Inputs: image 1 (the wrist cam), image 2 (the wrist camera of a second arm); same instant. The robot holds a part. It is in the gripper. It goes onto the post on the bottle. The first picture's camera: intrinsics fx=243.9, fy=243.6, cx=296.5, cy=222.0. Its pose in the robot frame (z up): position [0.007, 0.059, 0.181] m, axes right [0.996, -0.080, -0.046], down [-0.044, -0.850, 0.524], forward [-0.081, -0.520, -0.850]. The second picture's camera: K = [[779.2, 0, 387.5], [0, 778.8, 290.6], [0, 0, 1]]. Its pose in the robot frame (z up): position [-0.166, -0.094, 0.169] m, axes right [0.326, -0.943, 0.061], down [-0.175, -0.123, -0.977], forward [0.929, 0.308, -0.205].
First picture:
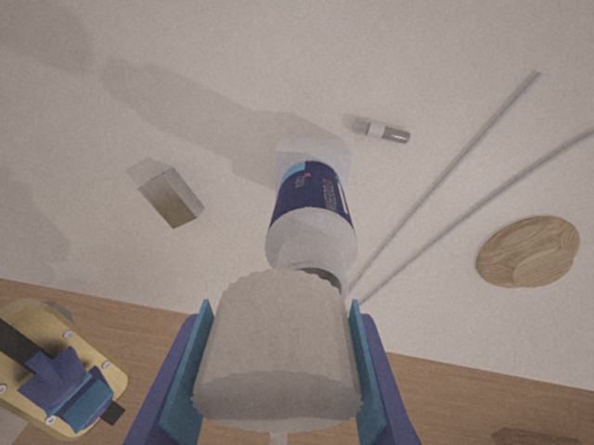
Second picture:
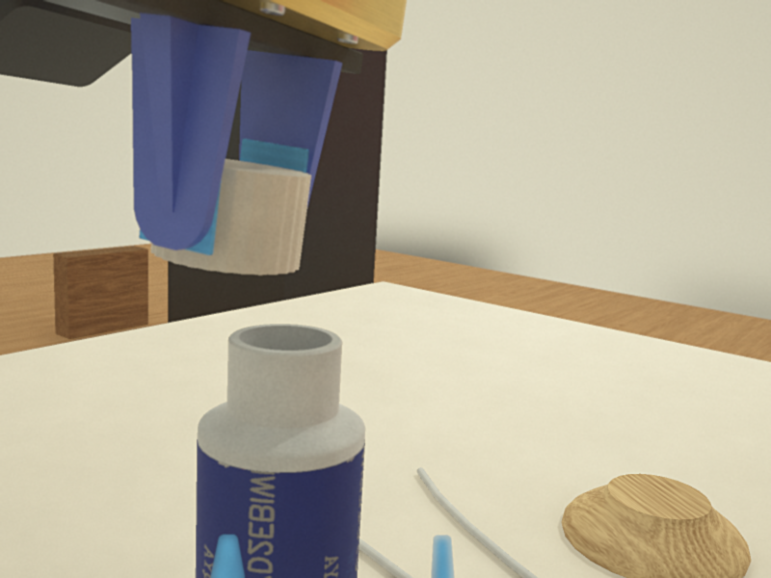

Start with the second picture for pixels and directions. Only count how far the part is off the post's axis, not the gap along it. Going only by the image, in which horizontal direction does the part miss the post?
Leftward

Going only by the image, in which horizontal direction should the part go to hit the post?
Rightward

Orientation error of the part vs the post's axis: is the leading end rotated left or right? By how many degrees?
5.2° left

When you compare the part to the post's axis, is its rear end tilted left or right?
right
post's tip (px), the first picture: [310, 290]
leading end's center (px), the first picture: [282, 311]
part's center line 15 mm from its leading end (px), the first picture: [279, 369]
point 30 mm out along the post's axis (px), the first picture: [311, 375]
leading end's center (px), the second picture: [226, 258]
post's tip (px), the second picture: [285, 337]
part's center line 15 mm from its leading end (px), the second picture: [233, 196]
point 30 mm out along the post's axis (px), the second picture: [290, 217]
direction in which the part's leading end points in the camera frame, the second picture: [-0.15, 0.97, 0.19]
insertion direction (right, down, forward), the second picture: [-0.06, 0.98, 0.20]
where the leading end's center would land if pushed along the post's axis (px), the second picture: [224, 336]
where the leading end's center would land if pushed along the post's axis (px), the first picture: [288, 264]

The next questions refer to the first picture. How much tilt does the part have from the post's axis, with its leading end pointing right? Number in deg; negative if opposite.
-2.8

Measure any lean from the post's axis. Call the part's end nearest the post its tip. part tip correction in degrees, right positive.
2.8
